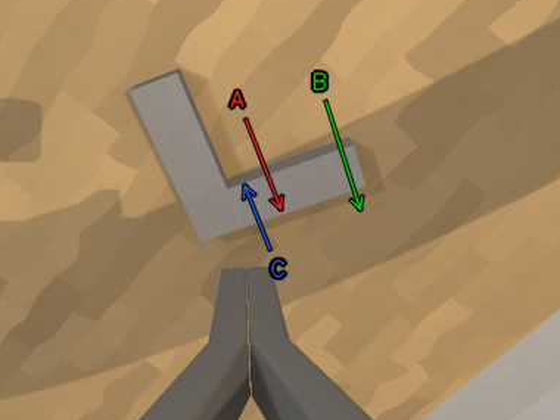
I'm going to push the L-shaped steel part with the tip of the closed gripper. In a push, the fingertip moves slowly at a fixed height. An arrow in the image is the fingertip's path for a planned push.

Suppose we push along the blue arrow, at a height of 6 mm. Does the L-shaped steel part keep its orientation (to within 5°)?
Yes.
